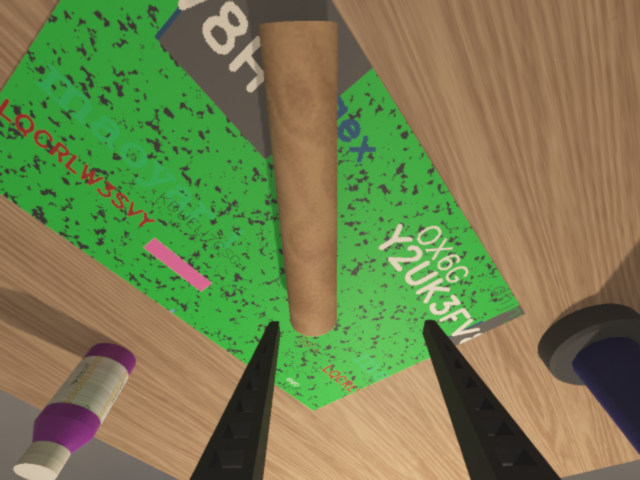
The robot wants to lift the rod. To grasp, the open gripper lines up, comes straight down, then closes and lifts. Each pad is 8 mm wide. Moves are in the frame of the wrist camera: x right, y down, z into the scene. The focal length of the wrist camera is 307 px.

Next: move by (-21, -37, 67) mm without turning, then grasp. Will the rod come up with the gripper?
Yes.

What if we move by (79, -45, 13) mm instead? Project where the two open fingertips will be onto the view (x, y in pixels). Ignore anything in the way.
(440, 231) and (572, 230)

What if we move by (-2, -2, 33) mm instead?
(283, 306) and (399, 305)

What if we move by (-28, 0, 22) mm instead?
(232, 316) and (356, 314)

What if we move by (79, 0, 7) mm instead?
(444, 323) and (581, 322)
